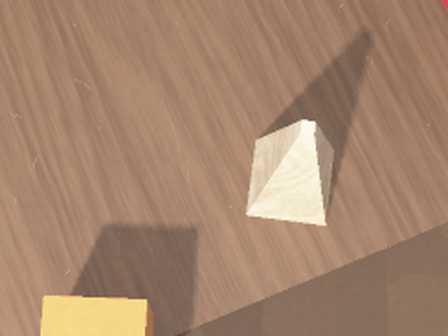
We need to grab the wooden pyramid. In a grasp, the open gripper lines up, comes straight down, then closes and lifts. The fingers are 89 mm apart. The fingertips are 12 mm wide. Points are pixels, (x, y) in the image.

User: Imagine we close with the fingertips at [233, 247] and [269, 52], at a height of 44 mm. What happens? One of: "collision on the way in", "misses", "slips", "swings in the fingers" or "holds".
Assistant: misses
